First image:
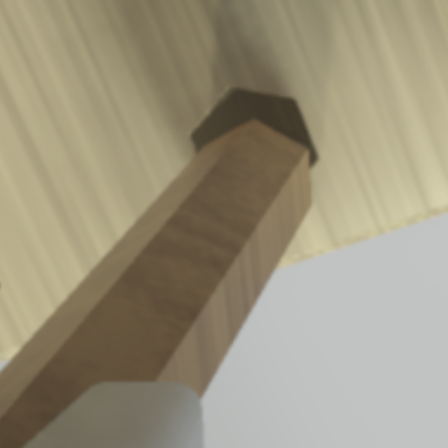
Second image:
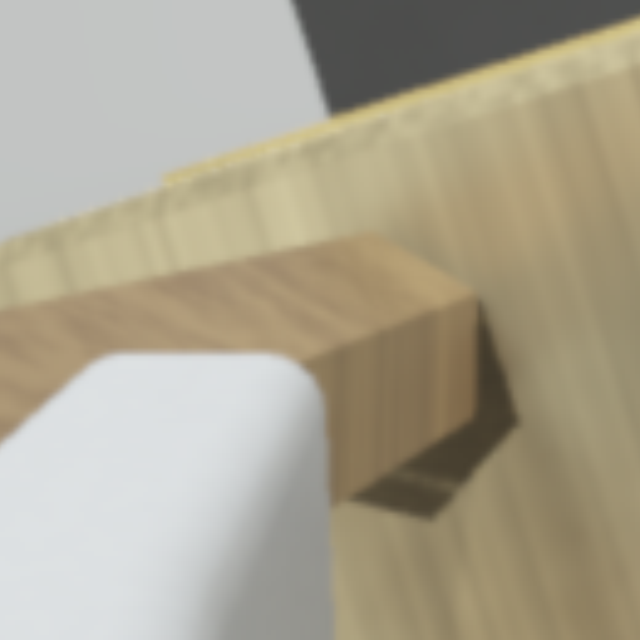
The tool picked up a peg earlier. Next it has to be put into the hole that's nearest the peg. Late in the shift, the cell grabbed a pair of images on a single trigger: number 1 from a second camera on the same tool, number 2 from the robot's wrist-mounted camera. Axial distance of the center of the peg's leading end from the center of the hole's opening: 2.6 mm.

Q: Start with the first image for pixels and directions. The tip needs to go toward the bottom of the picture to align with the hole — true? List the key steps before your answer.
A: Tip at [258, 175], hole at [254, 146]
Gap along the axis ≈ 2.6 mm
Pushed straight in, it lands at [261, 170]
Its miss has a component of 24.0 px toward the bottom of the picture
Scale that way ≈ 7.35 px/mm
Offset = 24.0 / 7.35 = 3.3 mm
Final answer: No
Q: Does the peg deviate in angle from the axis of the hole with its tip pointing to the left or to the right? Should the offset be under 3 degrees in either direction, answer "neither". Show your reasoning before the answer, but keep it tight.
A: Tip at [258, 175]
30 mm back along its center line: [180, 283]
If it were straight, that would be at [209, 251]
The difference has a component of 32.8 px to the left
At about 9.74 px/mm, that's 32.8 / 9.74 = 3.4 mm
Its back end leans asin(3.4 / 30) = 7° that way, so its tip points to the right
Final answer: Right
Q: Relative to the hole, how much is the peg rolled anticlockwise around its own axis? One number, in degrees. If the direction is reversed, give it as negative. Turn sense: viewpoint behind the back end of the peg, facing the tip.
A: -18
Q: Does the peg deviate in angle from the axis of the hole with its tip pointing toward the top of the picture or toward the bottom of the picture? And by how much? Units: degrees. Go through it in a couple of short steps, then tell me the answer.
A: Tip at [258, 175]
30 mm back along its center line: [180, 283]
If it were straight, that would be at [209, 251]
The difference has a component of 32.4 px toward the bottom of the picture
At about 9.04 px/mm, that's 32.4 / 9.04 = 3.6 mm
Its back end leans asin(3.6 / 30) = 7° that way, so its tip points toward the top of the picture
Final answer: 7 degrees up
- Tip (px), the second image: [368, 354]
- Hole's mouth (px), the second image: [394, 395]
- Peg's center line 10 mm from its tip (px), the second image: [326, 371]
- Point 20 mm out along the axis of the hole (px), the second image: [270, 481]
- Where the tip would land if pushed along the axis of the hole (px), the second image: [382, 345]
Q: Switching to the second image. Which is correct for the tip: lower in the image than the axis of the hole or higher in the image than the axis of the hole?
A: Higher
